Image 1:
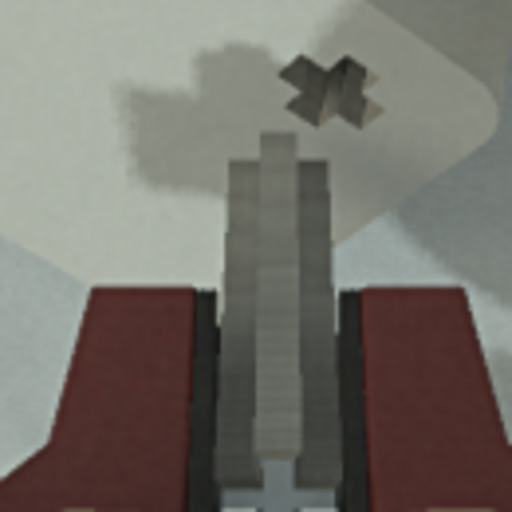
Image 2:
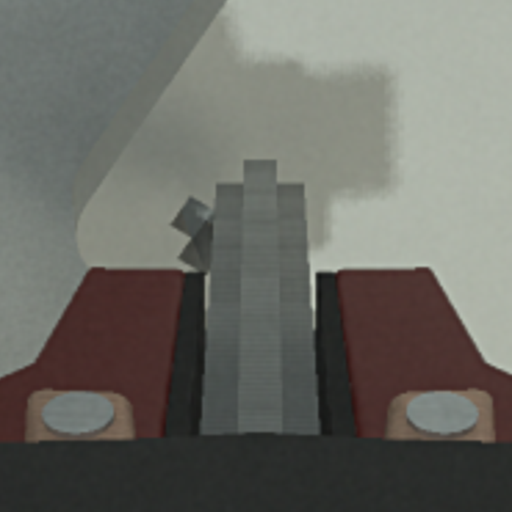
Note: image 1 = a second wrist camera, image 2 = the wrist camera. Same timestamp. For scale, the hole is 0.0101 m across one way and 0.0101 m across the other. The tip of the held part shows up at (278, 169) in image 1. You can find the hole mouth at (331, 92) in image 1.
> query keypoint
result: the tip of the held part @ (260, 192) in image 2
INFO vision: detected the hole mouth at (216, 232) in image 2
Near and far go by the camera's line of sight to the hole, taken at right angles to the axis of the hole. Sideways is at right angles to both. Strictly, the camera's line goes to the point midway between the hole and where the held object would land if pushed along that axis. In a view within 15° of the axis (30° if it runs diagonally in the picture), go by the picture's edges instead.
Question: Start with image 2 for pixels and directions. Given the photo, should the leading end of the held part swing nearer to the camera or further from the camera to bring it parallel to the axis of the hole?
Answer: Further
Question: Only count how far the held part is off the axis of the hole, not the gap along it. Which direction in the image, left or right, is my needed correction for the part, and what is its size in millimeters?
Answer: Left, 6 mm
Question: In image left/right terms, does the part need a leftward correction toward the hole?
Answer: Yes
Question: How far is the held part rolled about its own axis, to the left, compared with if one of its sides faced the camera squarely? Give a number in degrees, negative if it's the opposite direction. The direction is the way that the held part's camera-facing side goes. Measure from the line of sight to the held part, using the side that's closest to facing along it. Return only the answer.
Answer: 0
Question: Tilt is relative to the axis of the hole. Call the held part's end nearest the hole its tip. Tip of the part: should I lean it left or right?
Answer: Left.
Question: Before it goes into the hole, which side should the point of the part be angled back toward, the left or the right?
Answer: It should be angled back toward the left.
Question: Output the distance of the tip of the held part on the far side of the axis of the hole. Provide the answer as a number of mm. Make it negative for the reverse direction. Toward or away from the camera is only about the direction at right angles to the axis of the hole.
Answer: -4
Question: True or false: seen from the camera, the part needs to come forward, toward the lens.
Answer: False
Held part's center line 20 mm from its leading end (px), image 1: (278, 305)
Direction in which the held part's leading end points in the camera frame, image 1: [-0.06, -0.57, 0.82]
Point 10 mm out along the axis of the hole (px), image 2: (232, 266)
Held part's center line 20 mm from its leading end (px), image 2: (260, 311)
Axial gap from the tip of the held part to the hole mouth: 5 mm
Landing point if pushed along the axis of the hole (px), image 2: (251, 178)
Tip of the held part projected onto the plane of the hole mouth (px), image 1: (289, 131)
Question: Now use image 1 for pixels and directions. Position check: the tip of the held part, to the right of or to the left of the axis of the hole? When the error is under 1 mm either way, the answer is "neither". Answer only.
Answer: Left
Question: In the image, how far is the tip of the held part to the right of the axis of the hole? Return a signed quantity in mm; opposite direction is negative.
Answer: -3
